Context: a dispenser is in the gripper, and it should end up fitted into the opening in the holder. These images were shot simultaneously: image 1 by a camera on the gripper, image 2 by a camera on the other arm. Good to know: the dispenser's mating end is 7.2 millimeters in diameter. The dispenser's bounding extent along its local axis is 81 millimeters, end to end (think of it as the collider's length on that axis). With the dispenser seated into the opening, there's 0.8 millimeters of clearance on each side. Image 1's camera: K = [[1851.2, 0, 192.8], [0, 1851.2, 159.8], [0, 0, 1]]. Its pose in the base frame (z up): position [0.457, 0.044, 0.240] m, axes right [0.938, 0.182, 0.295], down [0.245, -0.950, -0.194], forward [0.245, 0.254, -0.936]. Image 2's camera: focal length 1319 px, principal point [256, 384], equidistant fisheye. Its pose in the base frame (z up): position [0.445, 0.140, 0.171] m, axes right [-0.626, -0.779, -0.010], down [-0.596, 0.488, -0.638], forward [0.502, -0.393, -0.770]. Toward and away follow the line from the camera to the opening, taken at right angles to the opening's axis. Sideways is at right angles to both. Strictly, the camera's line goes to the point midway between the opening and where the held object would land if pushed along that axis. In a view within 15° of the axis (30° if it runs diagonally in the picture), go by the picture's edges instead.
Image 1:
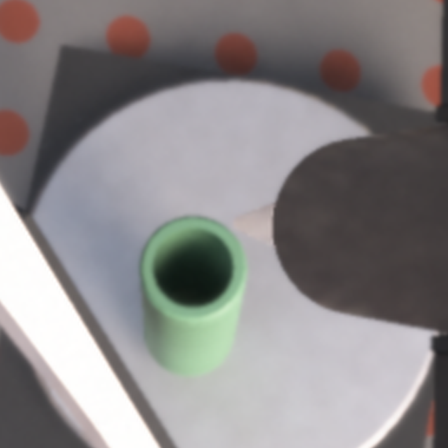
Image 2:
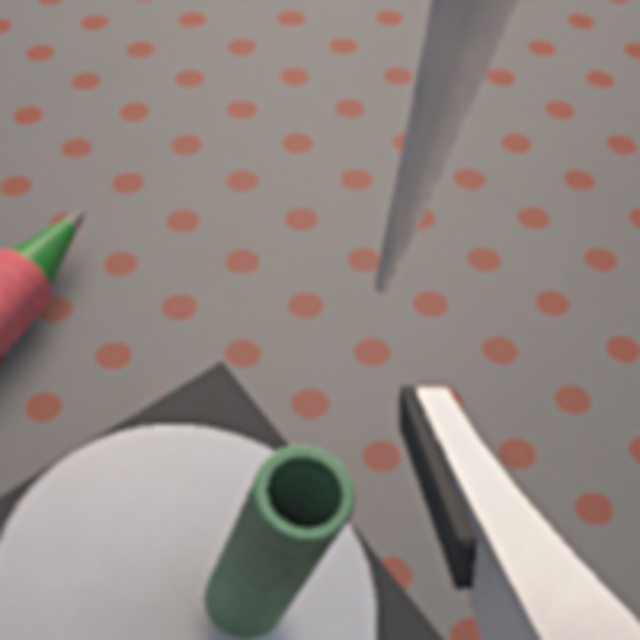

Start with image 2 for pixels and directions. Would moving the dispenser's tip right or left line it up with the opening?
Right
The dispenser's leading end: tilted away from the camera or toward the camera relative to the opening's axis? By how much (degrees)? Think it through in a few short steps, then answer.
If it were straight, the dispenser would be seen about 34° from end-on
It's seen about 50° from end-on
Its rear end leans 50 - 34 = 16° away from the camera, so its leading end points toward the camera
Answer: Toward, 16°
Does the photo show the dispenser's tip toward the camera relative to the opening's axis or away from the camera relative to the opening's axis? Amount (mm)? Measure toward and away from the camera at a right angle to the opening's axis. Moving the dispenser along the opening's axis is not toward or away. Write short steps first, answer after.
Leading end at [381, 287], opening at [305, 492]
Gap along the axis ≈ 36.9 mm
Pushed straight in, it lands at [300, 450]
Its miss has a component of 34.8 px away from the camera
Scale that way ≈ 7.95 px/mm
Offset = 34.8 / 7.95 = 4.4 mm
Answer: Away, 4.4 mm
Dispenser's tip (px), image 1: [241, 223]
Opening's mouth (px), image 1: [193, 267]
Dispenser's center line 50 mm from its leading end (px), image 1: [419, 228]
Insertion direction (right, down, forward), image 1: [-0.01, 0.26, 0.97]
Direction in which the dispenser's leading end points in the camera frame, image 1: [-0.20, 0.03, 0.98]
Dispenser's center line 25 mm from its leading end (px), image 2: [455, 56]
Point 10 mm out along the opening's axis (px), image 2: [324, 457]
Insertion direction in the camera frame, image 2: [-0.17, 0.44, 0.88]
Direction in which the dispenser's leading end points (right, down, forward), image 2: [-0.17, 0.68, 0.71]
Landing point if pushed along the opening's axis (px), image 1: [228, 299]
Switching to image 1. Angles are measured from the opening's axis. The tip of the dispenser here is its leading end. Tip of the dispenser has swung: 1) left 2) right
1
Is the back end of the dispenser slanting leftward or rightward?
It slants rightward.
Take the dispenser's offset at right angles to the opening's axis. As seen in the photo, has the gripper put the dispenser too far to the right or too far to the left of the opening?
It has put it too far to the right.
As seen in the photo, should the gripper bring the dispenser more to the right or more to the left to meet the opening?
It should bring it more to the left.
